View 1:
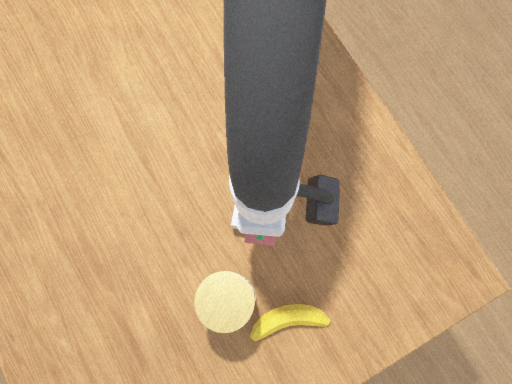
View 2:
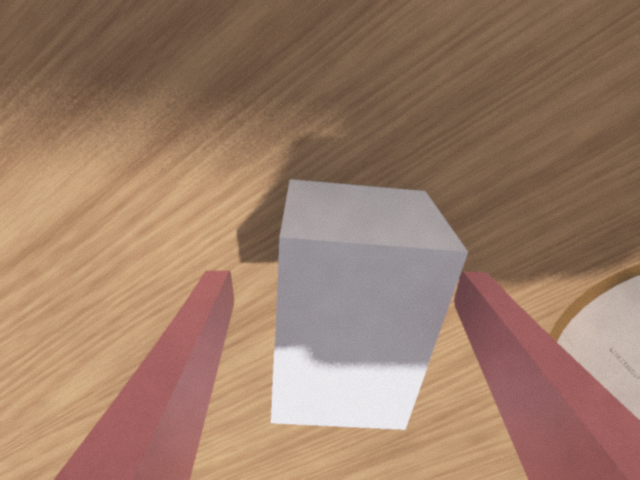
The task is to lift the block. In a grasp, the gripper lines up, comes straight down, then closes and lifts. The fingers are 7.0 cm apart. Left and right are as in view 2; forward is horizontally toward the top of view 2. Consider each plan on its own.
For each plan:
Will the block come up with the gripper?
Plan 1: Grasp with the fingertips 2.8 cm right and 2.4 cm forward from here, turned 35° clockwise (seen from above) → No.
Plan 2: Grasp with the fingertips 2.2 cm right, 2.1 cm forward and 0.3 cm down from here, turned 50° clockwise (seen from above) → No.
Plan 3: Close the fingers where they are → Yes.
